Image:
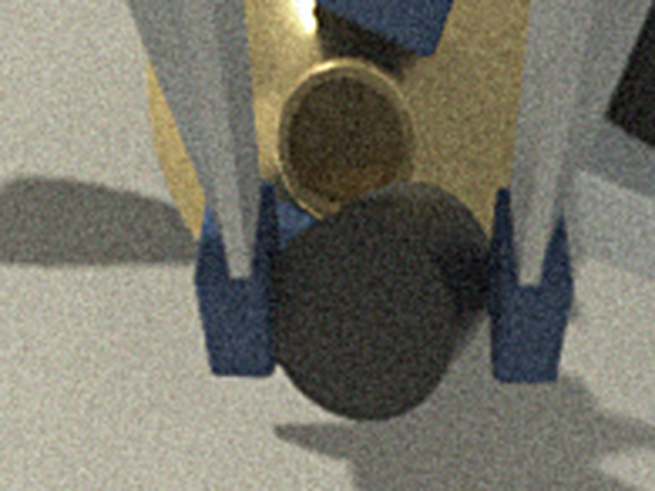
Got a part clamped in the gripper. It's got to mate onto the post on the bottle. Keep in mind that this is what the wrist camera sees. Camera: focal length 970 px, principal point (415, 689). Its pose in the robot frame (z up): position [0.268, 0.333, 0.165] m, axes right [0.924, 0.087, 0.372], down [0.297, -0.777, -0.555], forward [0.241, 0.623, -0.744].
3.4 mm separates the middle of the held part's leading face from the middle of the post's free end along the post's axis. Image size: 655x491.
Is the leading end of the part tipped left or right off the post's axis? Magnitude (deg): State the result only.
16° right
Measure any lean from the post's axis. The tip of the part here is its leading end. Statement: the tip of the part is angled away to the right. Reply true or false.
true
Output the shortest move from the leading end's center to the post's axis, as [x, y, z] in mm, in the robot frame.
[-14.0, 3.1, 10.4]
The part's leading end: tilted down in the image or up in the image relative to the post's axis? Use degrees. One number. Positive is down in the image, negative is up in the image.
0
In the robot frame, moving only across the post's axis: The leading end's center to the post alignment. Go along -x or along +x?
-x
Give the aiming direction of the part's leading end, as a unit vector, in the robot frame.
[0.26, 0.95, -0.17]
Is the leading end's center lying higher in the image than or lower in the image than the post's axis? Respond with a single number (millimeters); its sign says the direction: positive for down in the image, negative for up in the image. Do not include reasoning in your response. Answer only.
15.4
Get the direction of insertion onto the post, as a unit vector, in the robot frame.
[0.00, 0.96, -0.28]
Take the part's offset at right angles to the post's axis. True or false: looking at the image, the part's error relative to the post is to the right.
True
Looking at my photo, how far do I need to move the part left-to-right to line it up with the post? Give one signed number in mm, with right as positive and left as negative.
-8.8 mm
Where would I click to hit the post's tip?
(346, 147)
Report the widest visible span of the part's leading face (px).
182
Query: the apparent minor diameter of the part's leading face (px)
162
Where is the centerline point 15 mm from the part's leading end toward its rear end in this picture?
(382, 303)
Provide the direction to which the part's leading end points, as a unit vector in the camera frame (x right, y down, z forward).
[0.26, -0.56, 0.78]
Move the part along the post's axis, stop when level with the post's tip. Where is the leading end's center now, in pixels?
(412, 270)
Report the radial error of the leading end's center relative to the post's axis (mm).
17.7
